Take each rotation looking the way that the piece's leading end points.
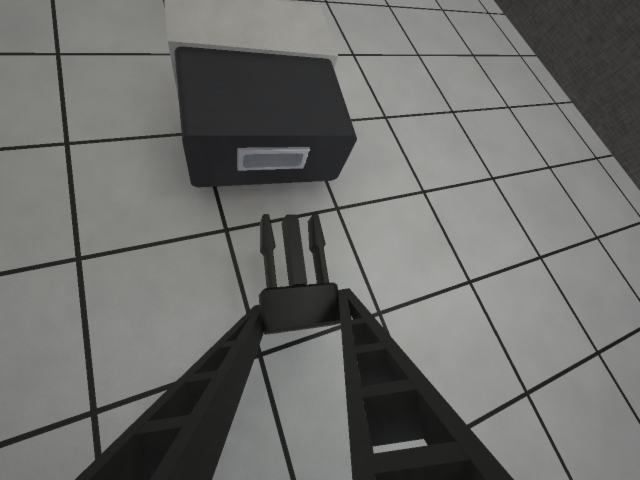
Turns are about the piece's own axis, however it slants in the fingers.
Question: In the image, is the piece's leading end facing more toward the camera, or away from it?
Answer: away
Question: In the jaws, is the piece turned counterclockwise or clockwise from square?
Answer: clockwise
